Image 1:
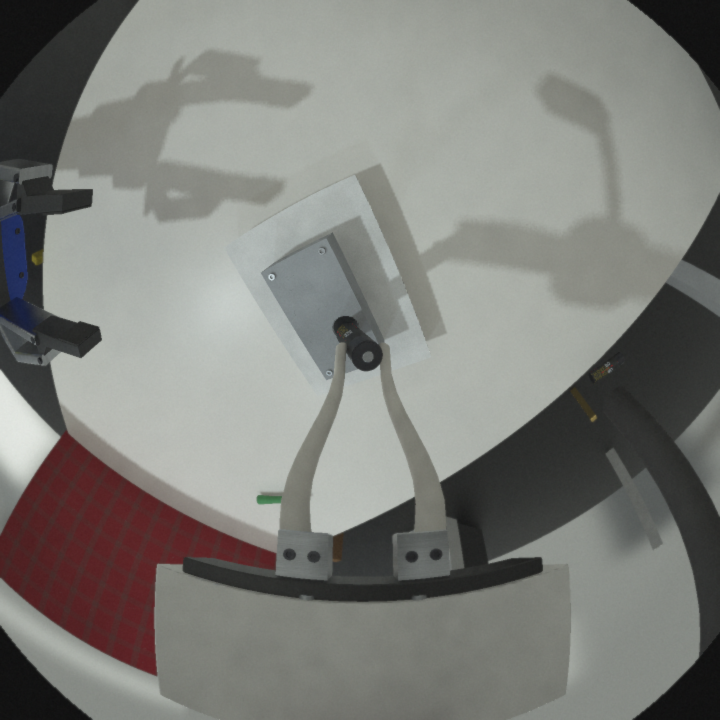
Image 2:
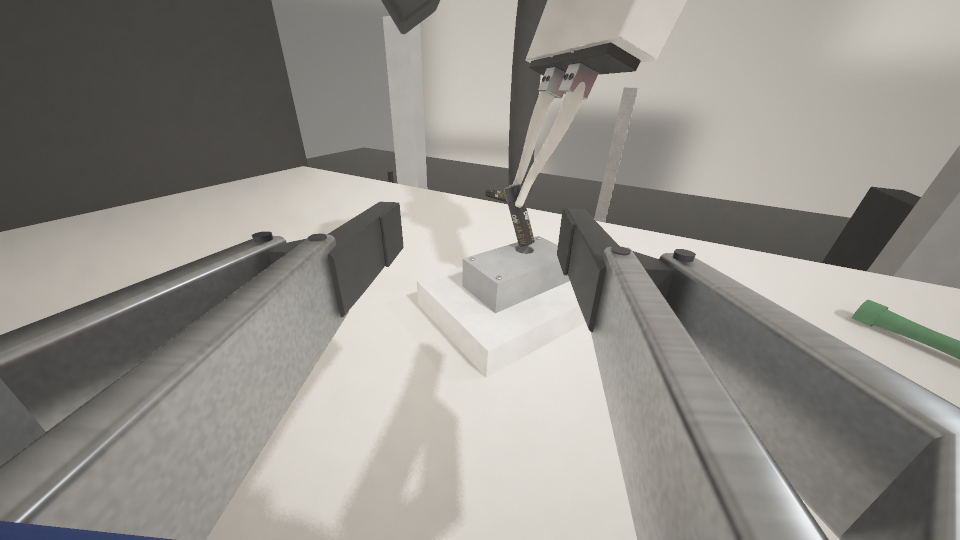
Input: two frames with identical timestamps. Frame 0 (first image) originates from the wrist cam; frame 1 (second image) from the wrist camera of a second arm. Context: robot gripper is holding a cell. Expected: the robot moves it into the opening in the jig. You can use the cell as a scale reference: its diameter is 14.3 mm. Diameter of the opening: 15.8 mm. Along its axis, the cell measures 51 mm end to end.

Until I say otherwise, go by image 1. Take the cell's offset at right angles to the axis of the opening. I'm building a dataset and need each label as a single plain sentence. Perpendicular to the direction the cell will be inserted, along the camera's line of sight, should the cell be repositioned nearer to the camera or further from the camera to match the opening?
It should be repositioned nearer to the camera.
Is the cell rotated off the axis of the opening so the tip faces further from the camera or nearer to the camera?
Further
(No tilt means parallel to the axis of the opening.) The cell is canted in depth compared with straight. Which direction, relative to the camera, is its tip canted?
Away from the camera
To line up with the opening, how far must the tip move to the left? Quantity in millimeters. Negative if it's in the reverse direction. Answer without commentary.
1.8
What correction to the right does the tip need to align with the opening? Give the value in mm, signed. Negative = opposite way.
-1.8
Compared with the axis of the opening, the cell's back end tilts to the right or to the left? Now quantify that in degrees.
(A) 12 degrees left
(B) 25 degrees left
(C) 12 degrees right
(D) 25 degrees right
C
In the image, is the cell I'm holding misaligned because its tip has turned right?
No
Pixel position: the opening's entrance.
(345, 327)
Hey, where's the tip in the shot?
(347, 334)
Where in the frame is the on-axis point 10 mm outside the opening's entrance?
(344, 335)
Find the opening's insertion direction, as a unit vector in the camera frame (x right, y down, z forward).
[0.03, -0.55, 0.83]
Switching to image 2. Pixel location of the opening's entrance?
(524, 249)
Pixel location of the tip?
(526, 243)
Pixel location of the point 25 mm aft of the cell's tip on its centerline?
(519, 215)
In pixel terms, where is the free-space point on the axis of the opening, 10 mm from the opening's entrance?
(525, 238)
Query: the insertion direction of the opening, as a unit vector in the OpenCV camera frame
[-0.04, 0.86, 0.50]
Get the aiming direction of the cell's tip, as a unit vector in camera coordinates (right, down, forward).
[0.28, 0.91, 0.30]
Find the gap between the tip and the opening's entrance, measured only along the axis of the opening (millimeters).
4.5
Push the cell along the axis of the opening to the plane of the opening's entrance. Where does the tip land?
(526, 248)
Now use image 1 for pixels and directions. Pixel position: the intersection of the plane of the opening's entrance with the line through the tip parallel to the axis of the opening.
(348, 330)
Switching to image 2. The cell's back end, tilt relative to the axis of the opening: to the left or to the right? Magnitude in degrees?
20 degrees left
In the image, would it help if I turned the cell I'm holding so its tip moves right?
No
